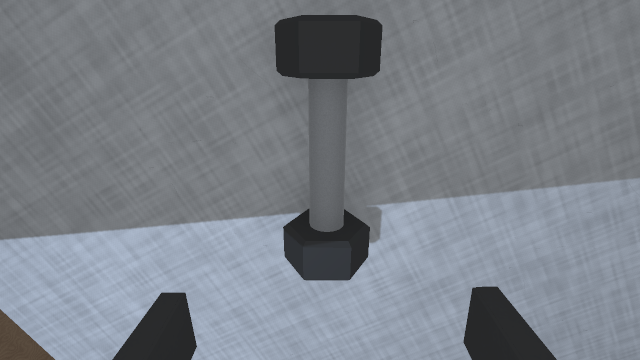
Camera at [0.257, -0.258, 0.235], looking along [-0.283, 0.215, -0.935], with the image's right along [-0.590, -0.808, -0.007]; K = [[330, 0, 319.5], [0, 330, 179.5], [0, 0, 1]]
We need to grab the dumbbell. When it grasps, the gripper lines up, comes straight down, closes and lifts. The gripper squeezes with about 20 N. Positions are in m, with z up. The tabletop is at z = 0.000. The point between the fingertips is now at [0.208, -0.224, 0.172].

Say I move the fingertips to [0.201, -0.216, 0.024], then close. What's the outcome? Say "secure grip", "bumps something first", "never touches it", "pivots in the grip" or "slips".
secure grip

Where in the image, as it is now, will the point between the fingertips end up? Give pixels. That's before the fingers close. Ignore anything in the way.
[320, 166]

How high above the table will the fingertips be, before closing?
0.024 m
